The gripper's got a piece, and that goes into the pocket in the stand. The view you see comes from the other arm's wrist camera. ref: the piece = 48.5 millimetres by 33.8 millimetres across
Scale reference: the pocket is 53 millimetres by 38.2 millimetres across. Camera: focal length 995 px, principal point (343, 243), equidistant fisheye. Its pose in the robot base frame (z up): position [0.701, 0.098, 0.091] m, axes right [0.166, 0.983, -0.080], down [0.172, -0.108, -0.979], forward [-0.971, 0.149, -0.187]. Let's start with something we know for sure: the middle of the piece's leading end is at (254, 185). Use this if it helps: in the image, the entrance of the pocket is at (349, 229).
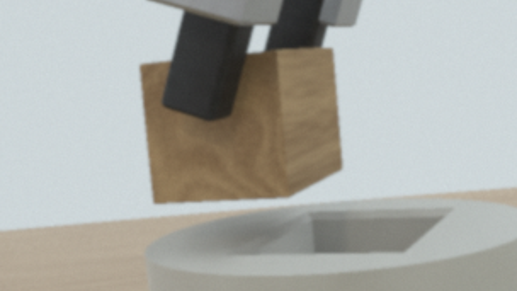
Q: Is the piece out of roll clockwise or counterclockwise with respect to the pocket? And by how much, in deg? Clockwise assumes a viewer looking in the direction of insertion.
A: 3° counterclockwise

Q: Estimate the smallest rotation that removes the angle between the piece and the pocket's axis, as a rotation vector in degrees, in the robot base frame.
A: [0, 0, 0]

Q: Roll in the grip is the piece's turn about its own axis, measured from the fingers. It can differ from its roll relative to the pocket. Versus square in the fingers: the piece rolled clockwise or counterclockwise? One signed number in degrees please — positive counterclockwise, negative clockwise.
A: 0

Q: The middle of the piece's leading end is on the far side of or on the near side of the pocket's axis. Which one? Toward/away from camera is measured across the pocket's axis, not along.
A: Far side

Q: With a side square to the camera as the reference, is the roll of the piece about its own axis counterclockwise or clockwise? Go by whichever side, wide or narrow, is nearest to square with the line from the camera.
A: Clockwise

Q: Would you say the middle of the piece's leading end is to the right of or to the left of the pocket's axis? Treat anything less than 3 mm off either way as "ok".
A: Left

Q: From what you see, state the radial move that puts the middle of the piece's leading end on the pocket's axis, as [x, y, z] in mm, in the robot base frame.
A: [10.5, 21.4, 0.0]

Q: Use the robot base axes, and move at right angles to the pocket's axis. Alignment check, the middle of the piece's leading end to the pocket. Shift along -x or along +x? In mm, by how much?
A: 11 mm +x

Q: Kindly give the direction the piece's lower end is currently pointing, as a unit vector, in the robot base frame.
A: [0.00, 0.00, -1.00]
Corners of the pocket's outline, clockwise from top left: (235, 253), (311, 212), (446, 208), (397, 250)
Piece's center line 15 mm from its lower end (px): (249, 126)
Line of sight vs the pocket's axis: 80°
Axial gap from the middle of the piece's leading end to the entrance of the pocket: 12 mm
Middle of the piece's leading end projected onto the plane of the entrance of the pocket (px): (258, 231)
